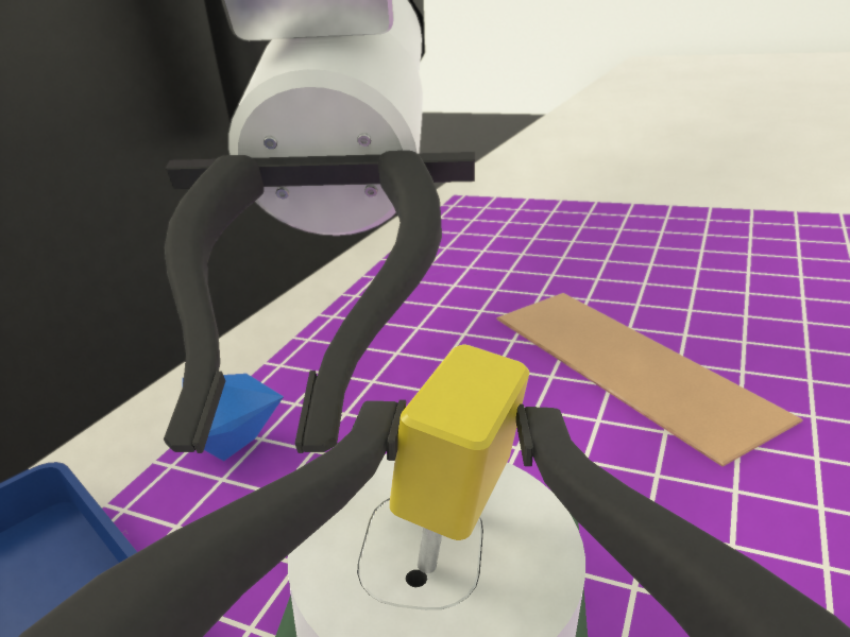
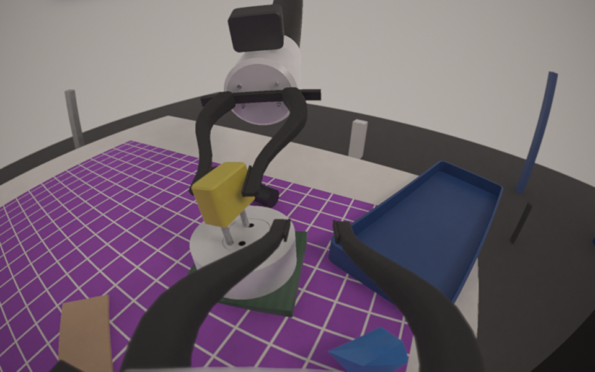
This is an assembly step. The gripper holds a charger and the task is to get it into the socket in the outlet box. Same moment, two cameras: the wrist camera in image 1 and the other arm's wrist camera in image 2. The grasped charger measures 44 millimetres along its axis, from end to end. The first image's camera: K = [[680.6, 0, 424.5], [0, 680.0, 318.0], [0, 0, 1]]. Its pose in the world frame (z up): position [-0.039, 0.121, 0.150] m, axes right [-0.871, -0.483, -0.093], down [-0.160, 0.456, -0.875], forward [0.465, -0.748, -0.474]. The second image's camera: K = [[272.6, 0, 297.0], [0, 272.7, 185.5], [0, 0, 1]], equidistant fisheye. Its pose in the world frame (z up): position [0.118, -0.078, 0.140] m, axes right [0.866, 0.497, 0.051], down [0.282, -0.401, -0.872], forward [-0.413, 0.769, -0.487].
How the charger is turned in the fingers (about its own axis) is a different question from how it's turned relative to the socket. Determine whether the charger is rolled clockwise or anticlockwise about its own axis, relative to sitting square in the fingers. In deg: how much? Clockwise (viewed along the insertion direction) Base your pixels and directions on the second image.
clockwise, 20 degrees
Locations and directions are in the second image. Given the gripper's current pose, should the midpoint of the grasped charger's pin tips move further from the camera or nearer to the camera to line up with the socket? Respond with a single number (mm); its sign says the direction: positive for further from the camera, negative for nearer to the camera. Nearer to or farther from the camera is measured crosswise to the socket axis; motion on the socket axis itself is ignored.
0
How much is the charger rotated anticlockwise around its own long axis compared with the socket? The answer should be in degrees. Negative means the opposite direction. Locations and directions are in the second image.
-16
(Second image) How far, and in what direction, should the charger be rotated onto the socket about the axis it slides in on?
16 degrees counterclockwise
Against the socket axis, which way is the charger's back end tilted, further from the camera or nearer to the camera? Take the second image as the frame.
further
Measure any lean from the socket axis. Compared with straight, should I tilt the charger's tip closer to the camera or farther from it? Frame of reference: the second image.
Farther from the camera.
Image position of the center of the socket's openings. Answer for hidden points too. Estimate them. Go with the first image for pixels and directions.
(422, 545)
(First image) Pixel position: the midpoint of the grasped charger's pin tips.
(442, 538)
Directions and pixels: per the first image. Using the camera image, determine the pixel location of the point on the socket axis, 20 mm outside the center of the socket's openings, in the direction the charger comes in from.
(422, 481)
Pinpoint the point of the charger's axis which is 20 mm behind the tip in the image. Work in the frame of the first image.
(453, 475)
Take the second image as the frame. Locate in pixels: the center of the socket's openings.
(246, 234)
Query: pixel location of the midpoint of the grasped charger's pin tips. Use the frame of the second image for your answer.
(238, 234)
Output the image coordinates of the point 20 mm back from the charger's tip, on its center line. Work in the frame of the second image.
(230, 208)
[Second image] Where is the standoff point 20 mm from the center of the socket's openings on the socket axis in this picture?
(241, 208)
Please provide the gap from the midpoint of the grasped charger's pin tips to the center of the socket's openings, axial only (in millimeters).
1 mm
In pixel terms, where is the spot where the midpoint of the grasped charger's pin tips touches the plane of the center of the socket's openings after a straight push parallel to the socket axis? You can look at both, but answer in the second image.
(239, 235)
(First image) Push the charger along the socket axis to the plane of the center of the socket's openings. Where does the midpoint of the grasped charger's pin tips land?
(442, 540)
